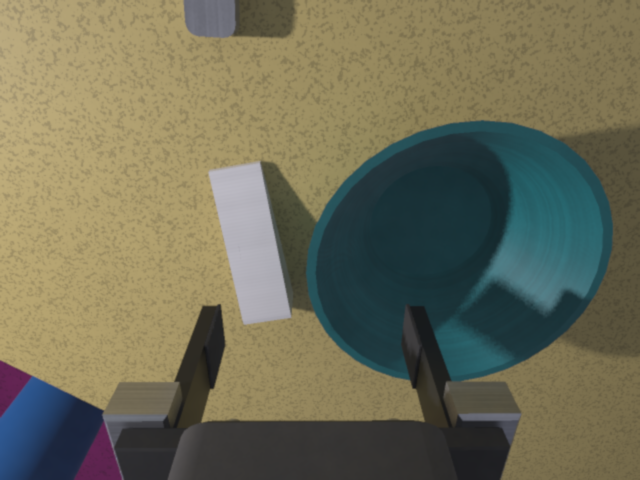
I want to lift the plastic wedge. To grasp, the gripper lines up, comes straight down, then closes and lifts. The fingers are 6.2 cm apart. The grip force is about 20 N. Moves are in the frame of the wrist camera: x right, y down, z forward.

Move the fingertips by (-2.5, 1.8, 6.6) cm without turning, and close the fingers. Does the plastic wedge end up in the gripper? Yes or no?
No

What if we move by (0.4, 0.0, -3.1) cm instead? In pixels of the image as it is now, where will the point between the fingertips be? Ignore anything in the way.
(325, 346)

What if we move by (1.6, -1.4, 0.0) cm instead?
(360, 284)

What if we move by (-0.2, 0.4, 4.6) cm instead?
(311, 313)
